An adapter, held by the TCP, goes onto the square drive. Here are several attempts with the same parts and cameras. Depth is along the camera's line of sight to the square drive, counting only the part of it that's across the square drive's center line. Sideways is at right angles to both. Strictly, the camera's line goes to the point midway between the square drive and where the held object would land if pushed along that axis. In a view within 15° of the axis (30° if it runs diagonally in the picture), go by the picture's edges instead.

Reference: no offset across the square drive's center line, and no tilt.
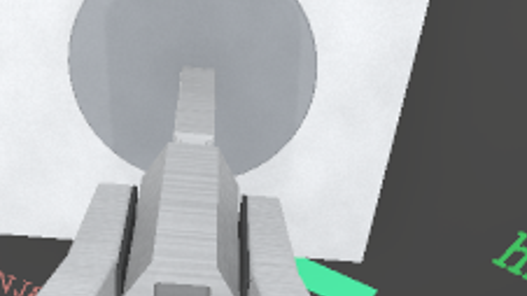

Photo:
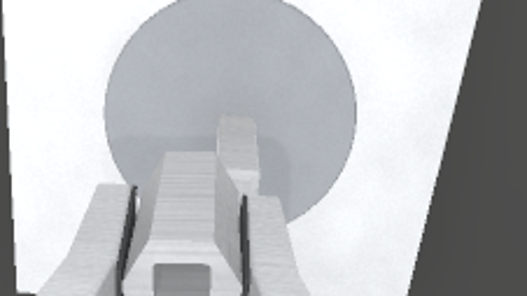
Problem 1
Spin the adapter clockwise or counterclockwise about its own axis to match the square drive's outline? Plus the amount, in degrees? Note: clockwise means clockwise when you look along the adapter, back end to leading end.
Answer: clockwise, 4°

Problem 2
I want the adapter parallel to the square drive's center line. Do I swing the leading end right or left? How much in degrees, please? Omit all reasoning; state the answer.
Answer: 0°

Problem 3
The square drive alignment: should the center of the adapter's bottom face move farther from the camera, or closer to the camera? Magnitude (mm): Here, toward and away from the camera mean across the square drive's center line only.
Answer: 0 mm
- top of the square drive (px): (237, 192)
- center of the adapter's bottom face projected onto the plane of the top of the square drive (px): (191, 189)
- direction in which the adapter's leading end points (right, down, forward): [-0.02, -0.50, 0.87]

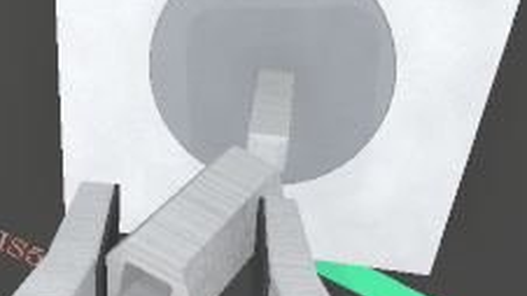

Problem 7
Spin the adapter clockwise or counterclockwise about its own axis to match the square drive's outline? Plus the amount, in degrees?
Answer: counterclockwise, 10°

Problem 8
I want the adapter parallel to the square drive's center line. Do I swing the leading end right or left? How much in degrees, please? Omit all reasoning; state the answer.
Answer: left, 20°

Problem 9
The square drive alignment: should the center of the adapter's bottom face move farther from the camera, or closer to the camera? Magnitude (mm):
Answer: closer, 2 mm
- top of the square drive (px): (265, 156)
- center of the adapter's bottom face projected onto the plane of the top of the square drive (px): (249, 160)
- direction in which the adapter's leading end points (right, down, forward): [0.42, -0.52, 0.75]

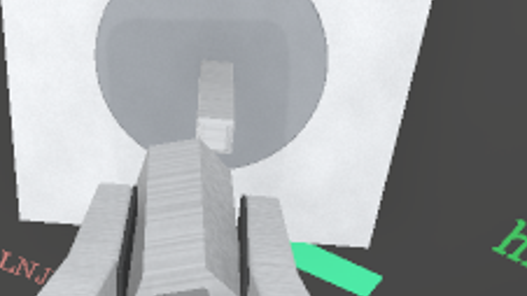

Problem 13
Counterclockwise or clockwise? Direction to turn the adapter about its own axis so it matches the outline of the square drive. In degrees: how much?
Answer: clockwise, 15°

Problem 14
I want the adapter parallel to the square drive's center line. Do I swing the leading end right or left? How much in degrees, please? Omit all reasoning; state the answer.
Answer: right, 3°

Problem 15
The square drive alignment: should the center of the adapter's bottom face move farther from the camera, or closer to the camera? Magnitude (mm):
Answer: farther, 3 mm
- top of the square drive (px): (214, 139)
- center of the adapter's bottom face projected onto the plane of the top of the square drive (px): (187, 125)
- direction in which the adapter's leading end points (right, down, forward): [-0.07, -0.65, 0.75]

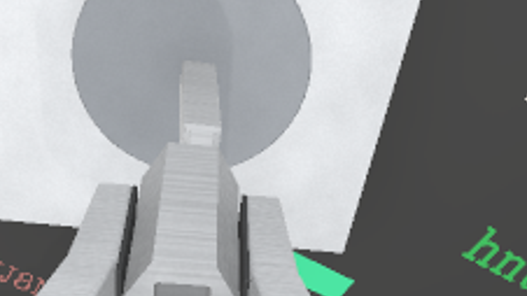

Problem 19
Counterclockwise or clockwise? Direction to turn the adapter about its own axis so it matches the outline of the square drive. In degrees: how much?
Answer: clockwise, 3°

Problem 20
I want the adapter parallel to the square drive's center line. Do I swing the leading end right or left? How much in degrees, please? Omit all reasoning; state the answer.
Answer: left, 3°

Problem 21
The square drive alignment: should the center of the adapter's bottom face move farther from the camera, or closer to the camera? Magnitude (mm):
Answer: farther, 2 mm
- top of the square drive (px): (200, 146)
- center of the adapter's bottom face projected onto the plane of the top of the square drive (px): (189, 137)
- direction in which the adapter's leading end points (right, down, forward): [-0.02, -0.61, 0.79]

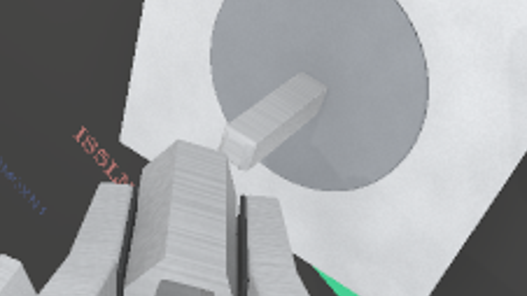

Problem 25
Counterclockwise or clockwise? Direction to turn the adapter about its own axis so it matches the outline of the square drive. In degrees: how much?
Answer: counterclockwise, 1°

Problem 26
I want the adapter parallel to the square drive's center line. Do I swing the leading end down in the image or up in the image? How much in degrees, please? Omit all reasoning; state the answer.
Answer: down, 22°

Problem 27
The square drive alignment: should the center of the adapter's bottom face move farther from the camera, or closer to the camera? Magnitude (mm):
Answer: farther, 6 mm
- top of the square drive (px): (232, 152)
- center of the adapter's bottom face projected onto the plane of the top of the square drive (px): (244, 139)
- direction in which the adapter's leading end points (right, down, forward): [-0.02, -0.61, 0.79]

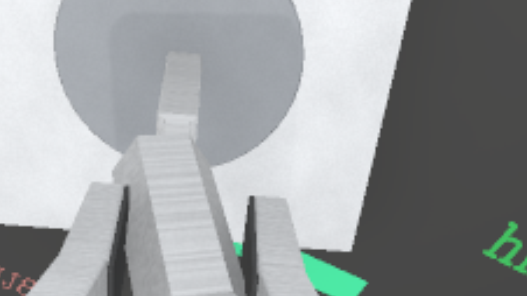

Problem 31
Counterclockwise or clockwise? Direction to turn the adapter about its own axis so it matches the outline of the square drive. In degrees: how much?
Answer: clockwise, 1°

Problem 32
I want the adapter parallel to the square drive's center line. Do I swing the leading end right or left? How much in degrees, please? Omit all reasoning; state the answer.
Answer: right, 14°
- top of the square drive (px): (176, 136)
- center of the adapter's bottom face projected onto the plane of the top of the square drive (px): (165, 136)
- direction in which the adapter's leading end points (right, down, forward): [-0.23, -0.76, 0.61]
